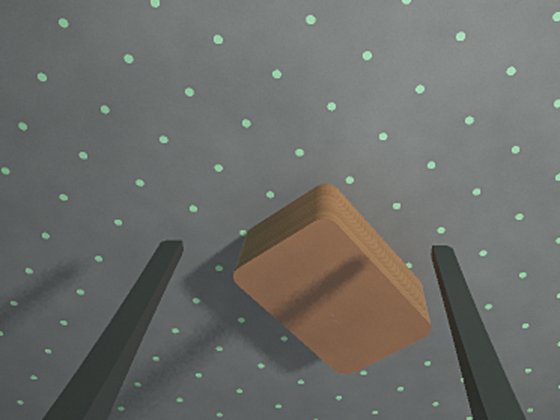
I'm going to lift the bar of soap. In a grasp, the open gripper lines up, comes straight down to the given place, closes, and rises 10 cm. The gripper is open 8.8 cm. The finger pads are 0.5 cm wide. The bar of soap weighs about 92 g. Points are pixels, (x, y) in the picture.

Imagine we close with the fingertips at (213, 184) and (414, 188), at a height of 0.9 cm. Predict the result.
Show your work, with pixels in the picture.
Way in: clear.
Between the pads: nothing. They close 0.2 cm to the side of it.
Answer: The fingers miss it, and close on air.
